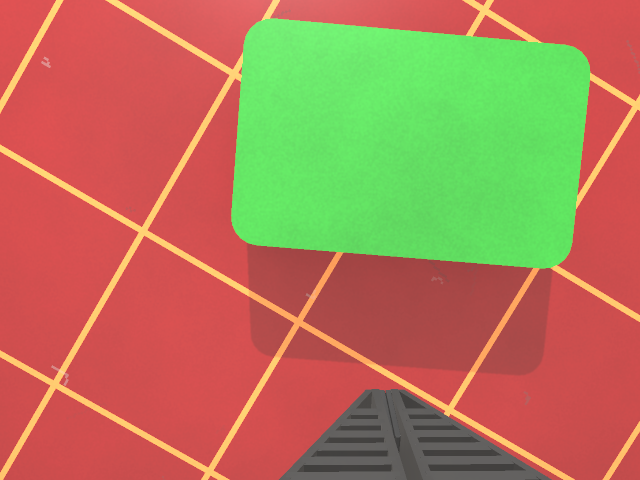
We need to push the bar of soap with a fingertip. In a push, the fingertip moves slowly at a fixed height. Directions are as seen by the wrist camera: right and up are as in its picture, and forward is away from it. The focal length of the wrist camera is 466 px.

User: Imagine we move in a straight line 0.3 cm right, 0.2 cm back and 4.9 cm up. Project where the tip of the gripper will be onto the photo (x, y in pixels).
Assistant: (398, 212)

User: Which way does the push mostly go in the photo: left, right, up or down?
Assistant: up

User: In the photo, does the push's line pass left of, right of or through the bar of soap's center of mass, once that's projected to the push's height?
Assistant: Through it

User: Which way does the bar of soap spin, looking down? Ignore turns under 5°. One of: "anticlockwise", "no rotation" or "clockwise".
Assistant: no rotation

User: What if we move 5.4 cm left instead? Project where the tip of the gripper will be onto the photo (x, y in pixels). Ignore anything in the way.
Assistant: (169, 403)

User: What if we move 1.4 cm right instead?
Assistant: (437, 405)

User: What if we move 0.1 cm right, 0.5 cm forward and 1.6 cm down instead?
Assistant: (384, 459)

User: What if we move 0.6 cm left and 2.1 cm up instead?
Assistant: (358, 322)

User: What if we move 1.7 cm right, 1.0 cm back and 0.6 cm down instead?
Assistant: (464, 447)

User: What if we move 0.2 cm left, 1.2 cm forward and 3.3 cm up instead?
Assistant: (371, 271)
